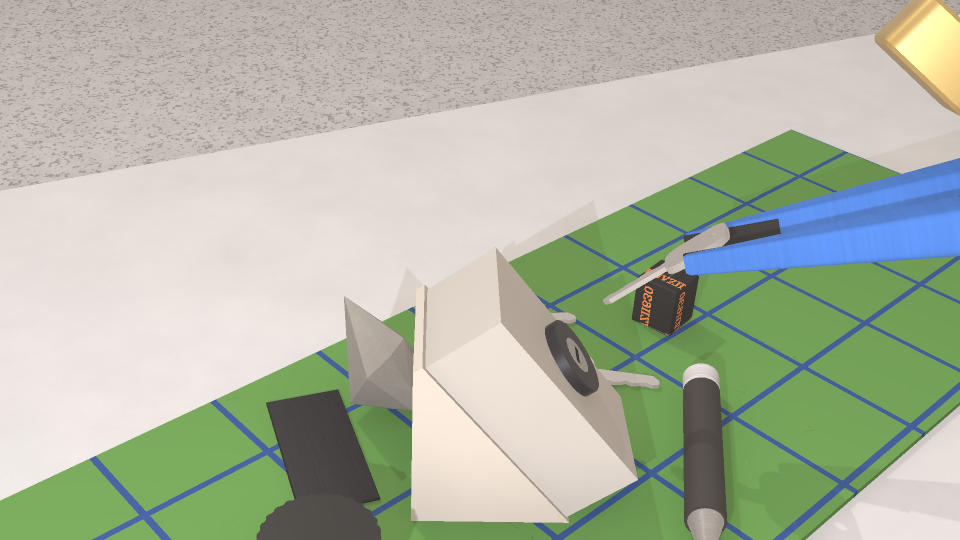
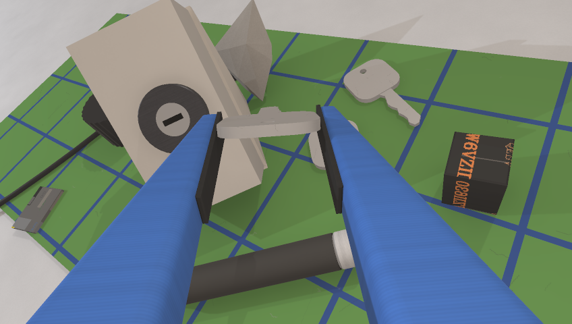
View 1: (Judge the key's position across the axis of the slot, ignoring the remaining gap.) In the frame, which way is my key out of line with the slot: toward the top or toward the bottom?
top

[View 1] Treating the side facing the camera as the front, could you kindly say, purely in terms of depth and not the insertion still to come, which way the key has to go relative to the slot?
Toward the front
